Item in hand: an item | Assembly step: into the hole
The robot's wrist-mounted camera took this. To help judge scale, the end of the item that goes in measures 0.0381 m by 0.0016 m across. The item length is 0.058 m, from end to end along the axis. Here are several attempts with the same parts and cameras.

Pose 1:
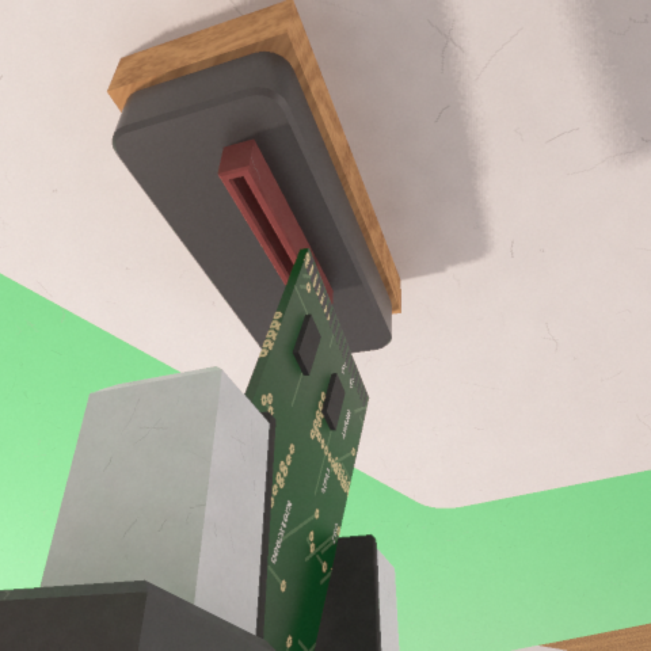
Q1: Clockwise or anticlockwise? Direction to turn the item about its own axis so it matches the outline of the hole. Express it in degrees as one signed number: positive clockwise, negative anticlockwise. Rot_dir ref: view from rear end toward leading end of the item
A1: 0.0
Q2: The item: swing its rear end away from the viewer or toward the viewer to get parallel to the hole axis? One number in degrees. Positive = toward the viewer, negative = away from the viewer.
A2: -7.2
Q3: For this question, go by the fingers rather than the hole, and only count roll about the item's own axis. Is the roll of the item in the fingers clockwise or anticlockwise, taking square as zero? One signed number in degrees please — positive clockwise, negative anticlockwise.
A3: -0.6
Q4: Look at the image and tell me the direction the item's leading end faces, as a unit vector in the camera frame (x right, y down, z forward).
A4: [0.26, -0.71, 0.66]

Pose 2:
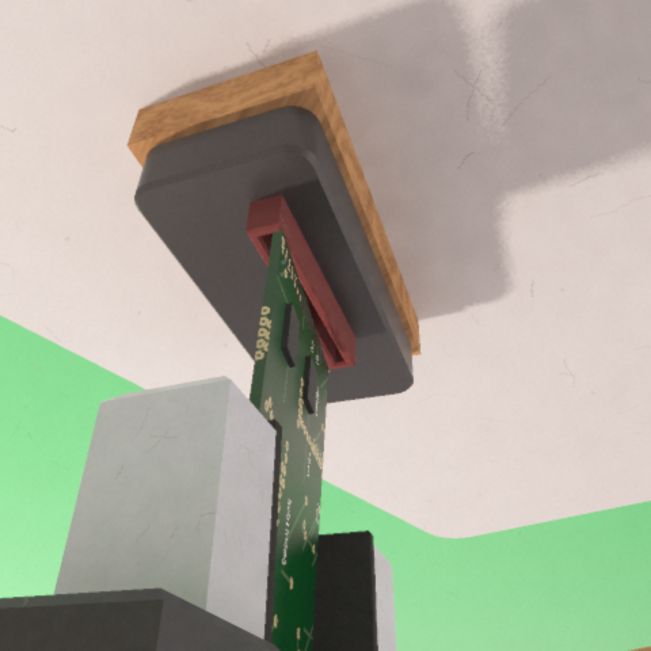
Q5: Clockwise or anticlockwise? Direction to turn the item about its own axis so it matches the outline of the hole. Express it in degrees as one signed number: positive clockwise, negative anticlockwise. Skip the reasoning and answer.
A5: -8.1
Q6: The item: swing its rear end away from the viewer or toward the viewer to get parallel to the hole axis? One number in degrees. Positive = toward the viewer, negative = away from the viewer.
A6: -0.3
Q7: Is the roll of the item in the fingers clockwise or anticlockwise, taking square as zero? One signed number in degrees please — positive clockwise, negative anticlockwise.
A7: 8.0
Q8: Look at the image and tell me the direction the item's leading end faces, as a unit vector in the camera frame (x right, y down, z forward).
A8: [0.09, -0.80, 0.60]

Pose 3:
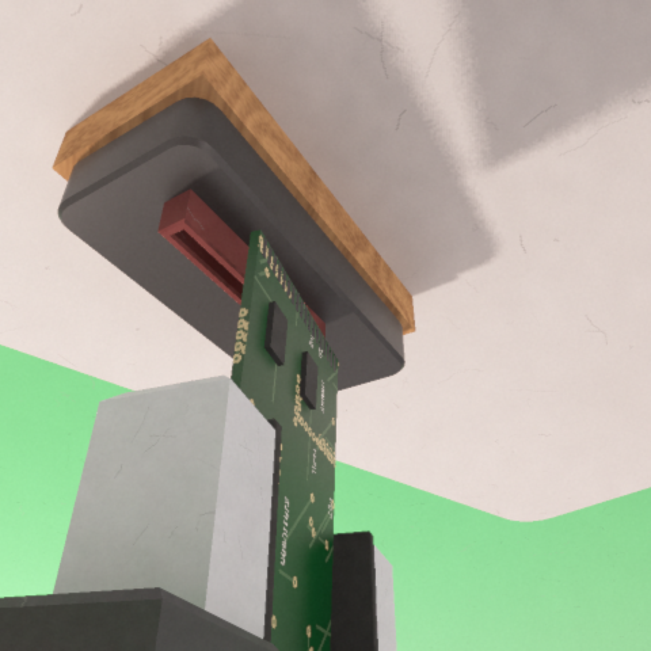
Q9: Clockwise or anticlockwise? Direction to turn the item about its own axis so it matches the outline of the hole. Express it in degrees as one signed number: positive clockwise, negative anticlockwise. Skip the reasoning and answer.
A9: -11.9
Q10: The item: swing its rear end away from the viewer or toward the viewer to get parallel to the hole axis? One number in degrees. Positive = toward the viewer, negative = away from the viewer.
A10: 0.9
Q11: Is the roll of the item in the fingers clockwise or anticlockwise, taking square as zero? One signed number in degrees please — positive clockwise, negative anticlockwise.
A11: 0.0
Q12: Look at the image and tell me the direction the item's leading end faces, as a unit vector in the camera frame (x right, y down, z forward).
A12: [0.07, -0.81, 0.58]

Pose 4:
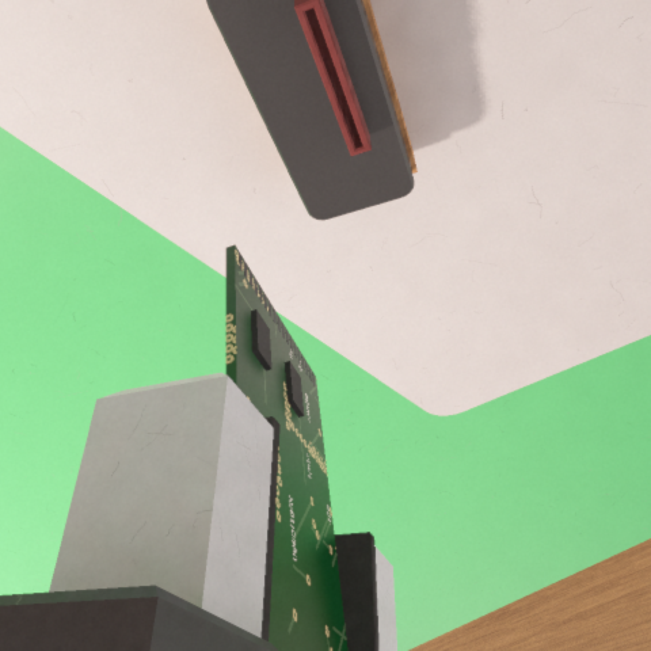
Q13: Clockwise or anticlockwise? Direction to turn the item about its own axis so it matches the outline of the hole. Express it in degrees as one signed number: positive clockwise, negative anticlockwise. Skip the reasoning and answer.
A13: 0.0
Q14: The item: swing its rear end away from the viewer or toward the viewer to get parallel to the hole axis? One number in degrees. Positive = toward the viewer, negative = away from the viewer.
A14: -3.0
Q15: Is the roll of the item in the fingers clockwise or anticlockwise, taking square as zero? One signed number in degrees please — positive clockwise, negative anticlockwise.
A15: 0.2
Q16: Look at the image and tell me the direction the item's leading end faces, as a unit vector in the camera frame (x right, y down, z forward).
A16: [-0.06, -0.74, 0.67]

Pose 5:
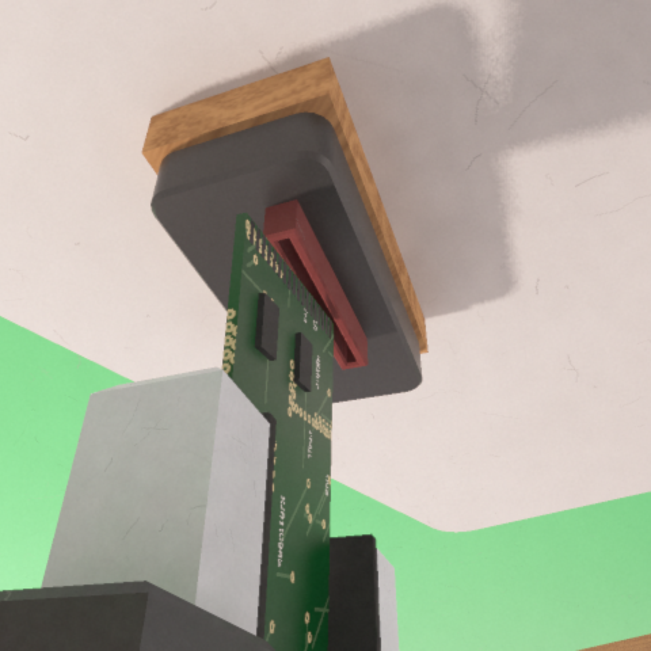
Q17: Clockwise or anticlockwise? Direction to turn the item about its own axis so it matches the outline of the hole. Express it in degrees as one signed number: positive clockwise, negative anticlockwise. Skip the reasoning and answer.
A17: 0.0
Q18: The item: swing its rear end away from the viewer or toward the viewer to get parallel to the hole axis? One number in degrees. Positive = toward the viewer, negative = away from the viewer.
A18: 11.5
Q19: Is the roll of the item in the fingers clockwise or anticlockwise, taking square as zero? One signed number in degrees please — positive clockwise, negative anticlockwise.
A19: 0.4
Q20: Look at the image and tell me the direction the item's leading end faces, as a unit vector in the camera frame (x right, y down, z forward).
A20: [0.05, -0.91, 0.42]

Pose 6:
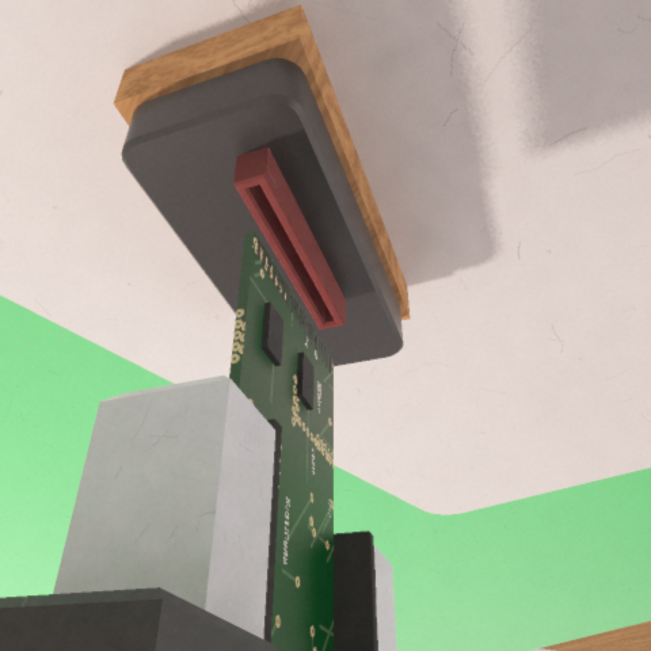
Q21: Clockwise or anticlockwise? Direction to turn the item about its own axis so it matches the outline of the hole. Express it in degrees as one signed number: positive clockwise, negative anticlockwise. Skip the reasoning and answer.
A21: 0.0
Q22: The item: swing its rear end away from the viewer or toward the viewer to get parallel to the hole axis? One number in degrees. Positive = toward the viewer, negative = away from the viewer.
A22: 0.0
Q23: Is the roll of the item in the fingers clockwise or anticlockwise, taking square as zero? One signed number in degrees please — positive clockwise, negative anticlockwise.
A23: 0.0
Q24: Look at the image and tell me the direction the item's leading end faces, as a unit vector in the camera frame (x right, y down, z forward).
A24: [0.04, -0.81, 0.59]

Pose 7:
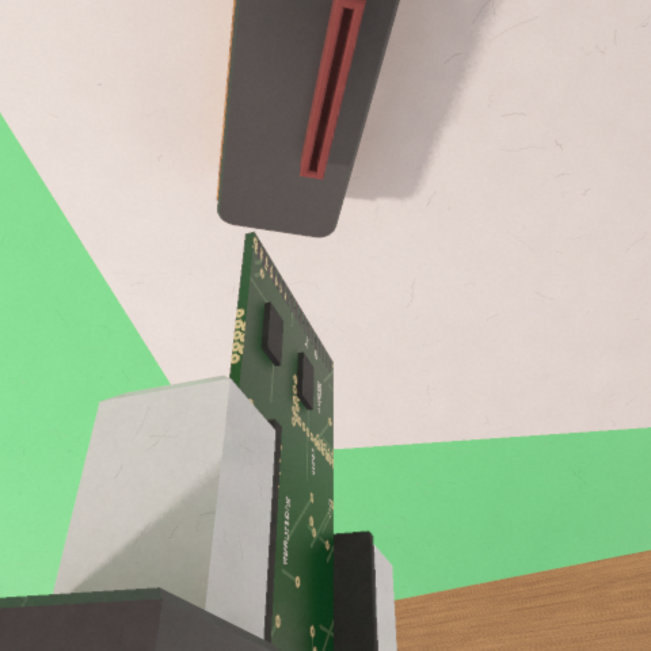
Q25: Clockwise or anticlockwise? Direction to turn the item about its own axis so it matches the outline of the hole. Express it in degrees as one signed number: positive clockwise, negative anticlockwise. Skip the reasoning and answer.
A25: 30.1
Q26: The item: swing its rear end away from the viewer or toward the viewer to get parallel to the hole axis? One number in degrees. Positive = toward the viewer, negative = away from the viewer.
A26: 4.2
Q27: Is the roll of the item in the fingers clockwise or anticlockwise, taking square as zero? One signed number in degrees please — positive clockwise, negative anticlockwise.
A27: 0.0
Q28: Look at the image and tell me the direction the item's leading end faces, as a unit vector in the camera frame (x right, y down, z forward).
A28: [0.04, -0.81, 0.59]

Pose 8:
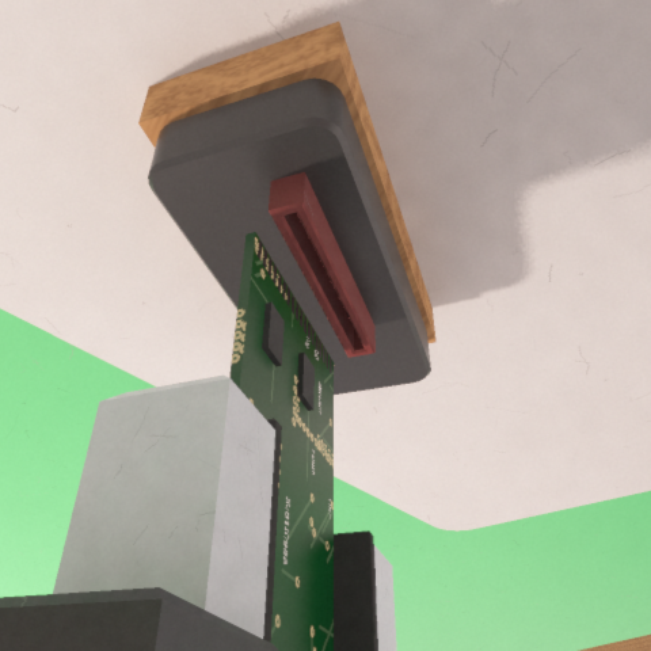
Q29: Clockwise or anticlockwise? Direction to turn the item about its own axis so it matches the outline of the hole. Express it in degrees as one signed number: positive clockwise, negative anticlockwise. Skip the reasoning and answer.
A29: 0.5
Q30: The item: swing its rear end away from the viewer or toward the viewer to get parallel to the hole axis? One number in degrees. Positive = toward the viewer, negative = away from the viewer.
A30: -0.2
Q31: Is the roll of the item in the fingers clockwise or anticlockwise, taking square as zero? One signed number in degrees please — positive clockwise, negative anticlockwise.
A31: 0.0
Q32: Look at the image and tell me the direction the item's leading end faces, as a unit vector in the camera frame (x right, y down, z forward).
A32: [0.05, -0.80, 0.59]
